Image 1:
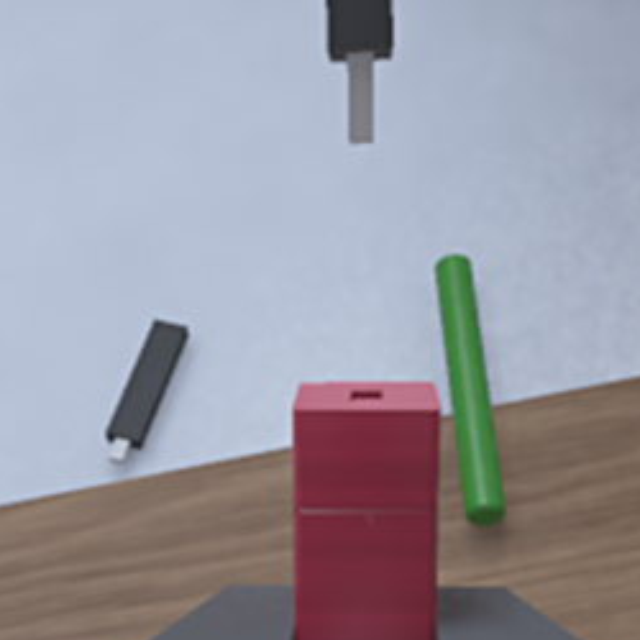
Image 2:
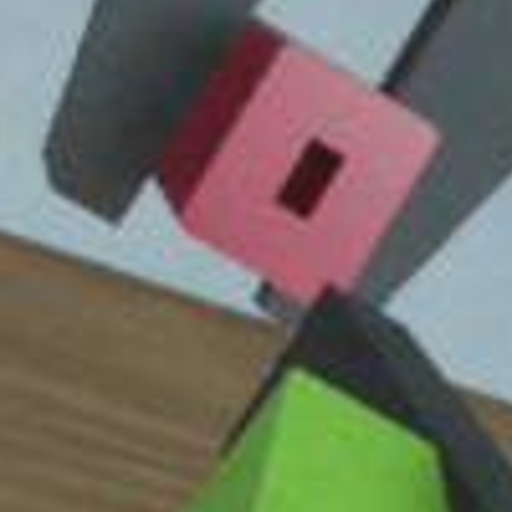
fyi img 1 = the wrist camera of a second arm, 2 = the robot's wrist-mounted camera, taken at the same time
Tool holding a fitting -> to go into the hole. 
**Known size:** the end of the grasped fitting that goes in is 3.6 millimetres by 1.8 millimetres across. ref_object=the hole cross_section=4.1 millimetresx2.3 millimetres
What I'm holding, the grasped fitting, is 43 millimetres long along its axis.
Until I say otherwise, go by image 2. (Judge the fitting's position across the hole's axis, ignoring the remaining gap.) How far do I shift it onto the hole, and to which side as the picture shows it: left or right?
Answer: 3.2 mm to the right
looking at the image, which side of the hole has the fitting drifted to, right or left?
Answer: left
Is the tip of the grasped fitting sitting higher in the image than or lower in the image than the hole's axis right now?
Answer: lower
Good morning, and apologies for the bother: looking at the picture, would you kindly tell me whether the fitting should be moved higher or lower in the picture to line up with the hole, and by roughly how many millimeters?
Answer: Higher, by 6.0 mm
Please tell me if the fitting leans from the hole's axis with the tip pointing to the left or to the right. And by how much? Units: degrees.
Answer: 0°
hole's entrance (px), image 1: (366, 394)
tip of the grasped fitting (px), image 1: (361, 143)
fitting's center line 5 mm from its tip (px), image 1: (360, 68)
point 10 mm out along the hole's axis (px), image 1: (367, 248)
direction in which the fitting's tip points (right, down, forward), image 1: [0.04, 0.96, 0.28]
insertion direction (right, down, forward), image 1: [0.02, 0.95, 0.31]
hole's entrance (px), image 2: (309, 179)
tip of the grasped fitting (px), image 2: (295, 358)
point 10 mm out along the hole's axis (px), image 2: (339, 208)
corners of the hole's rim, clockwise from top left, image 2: (311, 135), (347, 157), (307, 222), (271, 201)
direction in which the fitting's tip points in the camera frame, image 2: [-0.18, -0.17, 0.97]
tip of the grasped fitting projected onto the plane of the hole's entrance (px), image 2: (251, 291)
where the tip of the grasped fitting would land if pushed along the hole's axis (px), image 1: (360, 379)
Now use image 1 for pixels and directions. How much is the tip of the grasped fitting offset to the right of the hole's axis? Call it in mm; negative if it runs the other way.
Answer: -0.5
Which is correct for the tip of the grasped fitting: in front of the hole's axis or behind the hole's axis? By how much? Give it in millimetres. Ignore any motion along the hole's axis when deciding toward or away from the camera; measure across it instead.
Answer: behind, 6.8 mm
